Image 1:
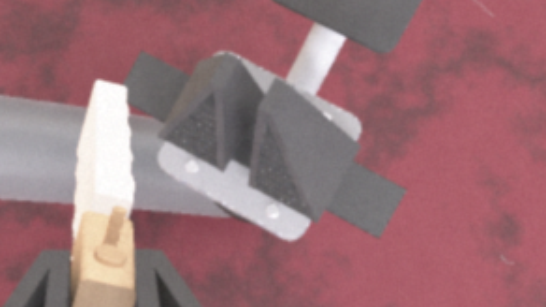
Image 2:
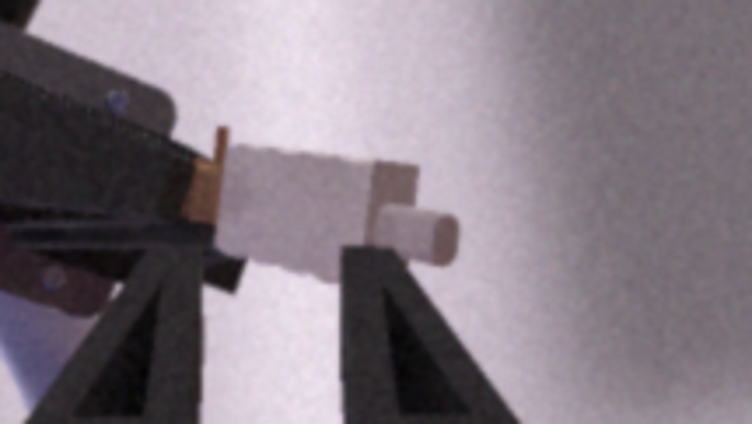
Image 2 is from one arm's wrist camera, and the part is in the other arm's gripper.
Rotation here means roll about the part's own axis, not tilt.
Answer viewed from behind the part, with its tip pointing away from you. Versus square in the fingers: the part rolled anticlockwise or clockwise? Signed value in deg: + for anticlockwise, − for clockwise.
-14
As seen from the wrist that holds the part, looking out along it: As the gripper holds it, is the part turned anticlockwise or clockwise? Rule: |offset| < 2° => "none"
clockwise
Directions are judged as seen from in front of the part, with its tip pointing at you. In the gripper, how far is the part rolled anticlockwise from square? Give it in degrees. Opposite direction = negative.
14
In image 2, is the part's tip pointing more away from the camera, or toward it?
toward
